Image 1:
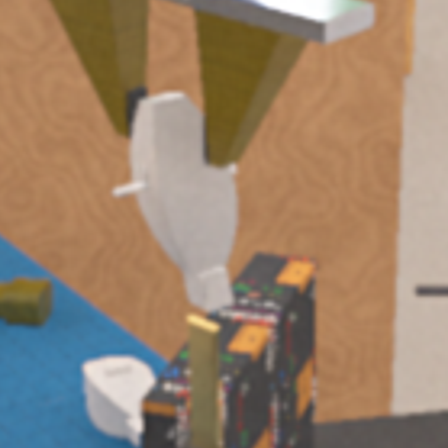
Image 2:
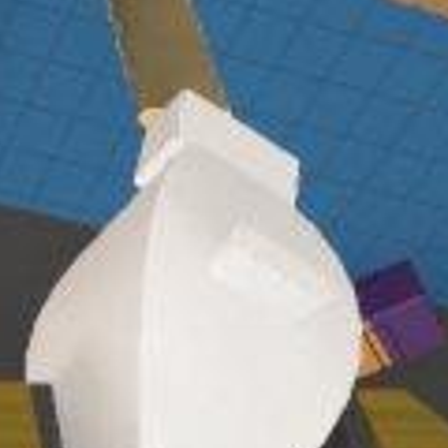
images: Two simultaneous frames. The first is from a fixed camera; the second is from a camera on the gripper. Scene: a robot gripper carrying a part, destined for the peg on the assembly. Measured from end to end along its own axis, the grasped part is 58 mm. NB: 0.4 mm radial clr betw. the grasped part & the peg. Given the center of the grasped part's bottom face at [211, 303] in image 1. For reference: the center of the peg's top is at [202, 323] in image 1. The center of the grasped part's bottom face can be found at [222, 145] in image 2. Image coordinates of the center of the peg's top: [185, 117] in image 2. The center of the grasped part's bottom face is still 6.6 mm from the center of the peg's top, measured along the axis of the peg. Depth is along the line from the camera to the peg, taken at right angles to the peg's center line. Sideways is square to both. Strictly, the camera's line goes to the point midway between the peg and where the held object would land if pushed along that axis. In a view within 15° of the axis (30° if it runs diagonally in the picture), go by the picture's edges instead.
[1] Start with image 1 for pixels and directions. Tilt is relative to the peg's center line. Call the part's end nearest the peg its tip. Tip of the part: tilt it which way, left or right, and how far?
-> 11° to the left
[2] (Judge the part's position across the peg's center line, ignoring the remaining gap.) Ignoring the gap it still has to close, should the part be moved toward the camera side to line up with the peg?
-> No
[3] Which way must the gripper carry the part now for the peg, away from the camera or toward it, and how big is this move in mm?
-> Away from the camera, 1 mm.
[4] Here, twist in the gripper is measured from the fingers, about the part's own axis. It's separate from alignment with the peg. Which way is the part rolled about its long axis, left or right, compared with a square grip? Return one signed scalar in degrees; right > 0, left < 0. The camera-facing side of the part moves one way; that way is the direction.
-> -26
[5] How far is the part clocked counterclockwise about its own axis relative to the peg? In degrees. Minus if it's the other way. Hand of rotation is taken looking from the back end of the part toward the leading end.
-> -25
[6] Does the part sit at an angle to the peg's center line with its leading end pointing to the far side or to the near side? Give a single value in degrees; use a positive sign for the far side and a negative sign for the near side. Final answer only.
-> -13
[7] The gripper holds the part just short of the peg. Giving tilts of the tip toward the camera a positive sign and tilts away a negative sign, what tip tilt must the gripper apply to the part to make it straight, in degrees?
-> -13°
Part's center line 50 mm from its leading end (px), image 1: [169, 126]
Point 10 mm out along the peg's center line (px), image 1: [202, 290]
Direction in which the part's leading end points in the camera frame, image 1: [0.18, 0.94, 0.29]
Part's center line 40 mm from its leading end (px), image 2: [182, 380]
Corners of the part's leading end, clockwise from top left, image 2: [185, 85], [301, 160], [256, 203], [144, 131]
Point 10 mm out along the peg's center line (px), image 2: [202, 170]
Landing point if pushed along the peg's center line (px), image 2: [210, 111]
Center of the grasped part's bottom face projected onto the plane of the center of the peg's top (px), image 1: [212, 324]
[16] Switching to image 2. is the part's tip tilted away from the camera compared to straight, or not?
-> yes
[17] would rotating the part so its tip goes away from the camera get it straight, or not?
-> no
